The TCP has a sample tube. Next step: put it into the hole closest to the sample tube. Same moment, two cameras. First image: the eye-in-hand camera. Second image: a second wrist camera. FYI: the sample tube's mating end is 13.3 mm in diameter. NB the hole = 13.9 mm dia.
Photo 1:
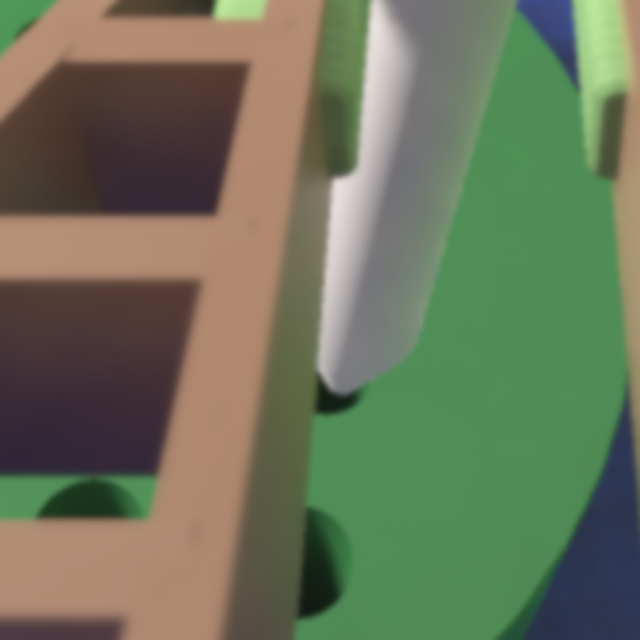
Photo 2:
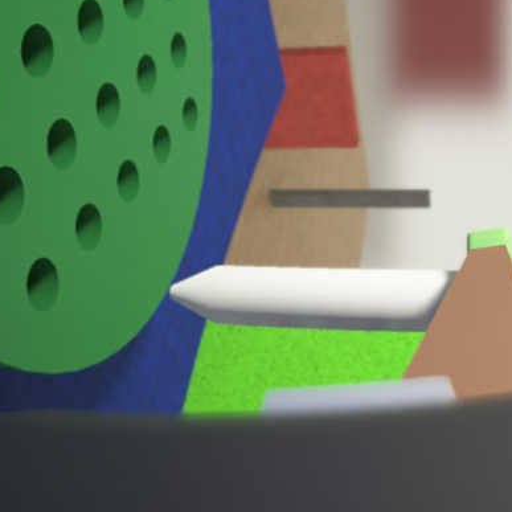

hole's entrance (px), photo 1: (298, 560)
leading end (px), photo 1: (342, 379)
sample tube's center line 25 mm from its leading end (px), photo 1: (376, 239)
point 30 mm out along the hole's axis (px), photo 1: (328, 436)
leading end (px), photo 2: (173, 292)
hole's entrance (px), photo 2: (43, 284)
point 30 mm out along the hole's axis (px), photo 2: (135, 291)
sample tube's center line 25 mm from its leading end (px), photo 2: (271, 297)
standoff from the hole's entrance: 40 mm
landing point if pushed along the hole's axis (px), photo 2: (44, 282)
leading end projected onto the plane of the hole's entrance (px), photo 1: (300, 554)
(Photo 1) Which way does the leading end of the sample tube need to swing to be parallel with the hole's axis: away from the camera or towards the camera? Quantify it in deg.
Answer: 0°
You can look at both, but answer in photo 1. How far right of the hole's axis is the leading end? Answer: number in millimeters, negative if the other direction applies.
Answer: 0
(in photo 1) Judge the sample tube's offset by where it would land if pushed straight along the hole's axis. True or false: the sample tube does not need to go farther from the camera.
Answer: True
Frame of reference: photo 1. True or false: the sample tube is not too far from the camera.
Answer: False
